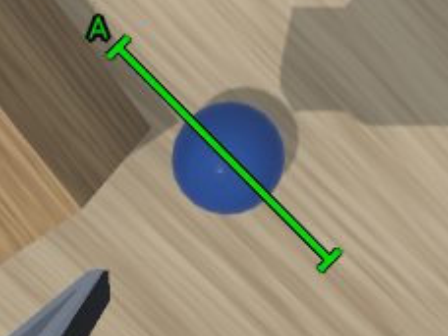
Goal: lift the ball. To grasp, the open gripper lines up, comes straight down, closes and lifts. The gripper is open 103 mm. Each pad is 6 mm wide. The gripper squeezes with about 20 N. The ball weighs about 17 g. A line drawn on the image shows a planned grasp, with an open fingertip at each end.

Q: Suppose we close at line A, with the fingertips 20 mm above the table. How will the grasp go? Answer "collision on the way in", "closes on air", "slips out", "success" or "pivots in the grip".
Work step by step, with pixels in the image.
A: Open fingertips: (118, 47) and (329, 260)
Way in: clear.
The fingers overlap it by 18 mm from their tips.
Width at the pads: 37 mm
Once gripped, the pads press on it about 10° from head-on.
Weight: about 17 g
Center of mass: (229, 157), 0 mm horizontally from the middle of where it's gripped
The pads can hold that.
Answer: success
